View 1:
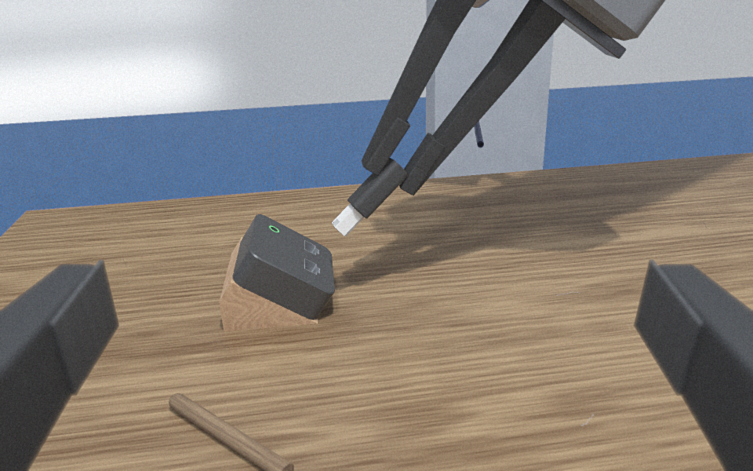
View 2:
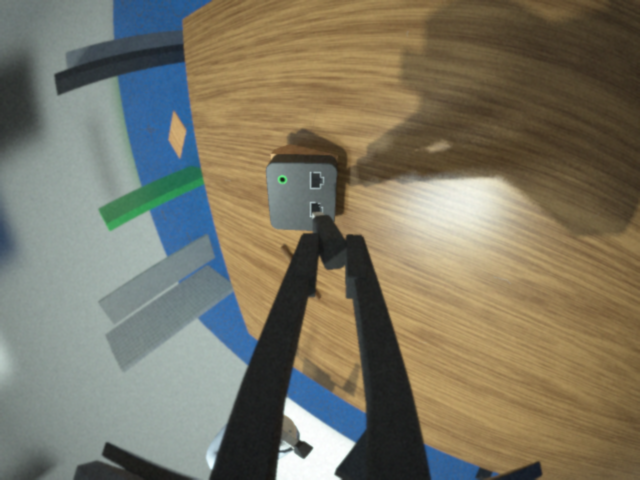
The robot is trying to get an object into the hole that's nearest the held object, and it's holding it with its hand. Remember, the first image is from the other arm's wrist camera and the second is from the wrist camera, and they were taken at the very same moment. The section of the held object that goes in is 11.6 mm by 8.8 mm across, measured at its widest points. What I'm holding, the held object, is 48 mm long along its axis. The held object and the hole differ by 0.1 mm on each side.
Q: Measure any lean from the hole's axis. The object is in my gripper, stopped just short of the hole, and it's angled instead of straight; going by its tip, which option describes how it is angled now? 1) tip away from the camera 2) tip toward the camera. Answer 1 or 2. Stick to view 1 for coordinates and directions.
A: 2
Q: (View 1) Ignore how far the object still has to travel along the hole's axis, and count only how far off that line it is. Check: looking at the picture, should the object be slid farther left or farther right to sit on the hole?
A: Farther left
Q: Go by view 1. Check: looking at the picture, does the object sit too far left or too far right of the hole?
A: Too far right
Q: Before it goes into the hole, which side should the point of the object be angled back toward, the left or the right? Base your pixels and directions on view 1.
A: It should be angled back toward the right.
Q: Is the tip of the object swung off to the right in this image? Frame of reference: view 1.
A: No.
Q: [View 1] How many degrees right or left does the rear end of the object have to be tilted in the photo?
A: 11° left.
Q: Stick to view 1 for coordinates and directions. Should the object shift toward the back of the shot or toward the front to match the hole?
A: Toward the front
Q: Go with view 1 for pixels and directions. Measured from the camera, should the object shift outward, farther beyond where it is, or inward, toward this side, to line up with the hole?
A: Inward
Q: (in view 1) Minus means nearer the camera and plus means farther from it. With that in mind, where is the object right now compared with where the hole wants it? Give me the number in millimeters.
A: +6.8 mm
